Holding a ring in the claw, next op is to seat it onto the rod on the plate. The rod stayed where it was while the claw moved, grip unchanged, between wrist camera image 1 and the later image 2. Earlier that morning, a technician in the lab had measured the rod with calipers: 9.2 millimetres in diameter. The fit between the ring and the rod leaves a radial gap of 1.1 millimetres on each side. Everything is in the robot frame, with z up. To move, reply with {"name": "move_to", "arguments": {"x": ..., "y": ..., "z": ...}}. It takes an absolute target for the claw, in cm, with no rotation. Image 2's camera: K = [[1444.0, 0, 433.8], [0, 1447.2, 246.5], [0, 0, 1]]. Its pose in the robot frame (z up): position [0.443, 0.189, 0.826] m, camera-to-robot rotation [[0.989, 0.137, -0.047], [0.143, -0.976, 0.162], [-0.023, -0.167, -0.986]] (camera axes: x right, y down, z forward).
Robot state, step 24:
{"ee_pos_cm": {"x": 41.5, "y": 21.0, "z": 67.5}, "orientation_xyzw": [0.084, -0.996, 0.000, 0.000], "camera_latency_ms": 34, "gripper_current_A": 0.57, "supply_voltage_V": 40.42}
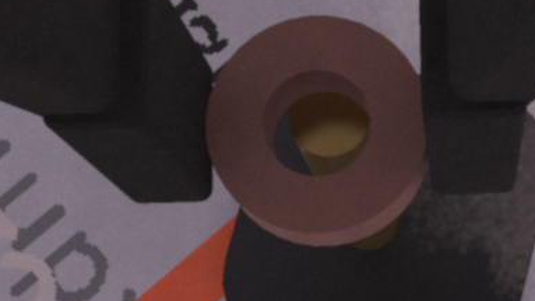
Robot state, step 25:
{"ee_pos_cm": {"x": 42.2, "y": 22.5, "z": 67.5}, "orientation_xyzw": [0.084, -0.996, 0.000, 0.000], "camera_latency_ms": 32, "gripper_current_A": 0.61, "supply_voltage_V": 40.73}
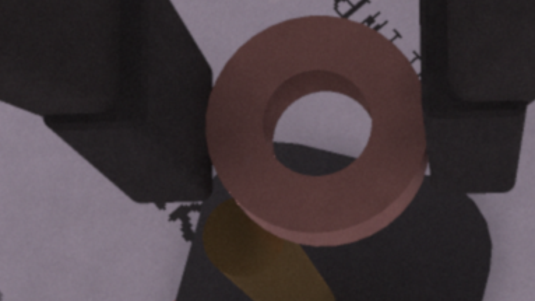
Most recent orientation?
[0.084, -0.996, 0.000, 0.000]
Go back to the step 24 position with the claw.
{"name": "move_to", "arguments": {"x": 41.5, "y": 21.0, "z": 67.5}}
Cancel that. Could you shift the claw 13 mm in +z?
{"name": "move_to", "arguments": {"x": 42.2, "y": 22.5, "z": 68.8}}
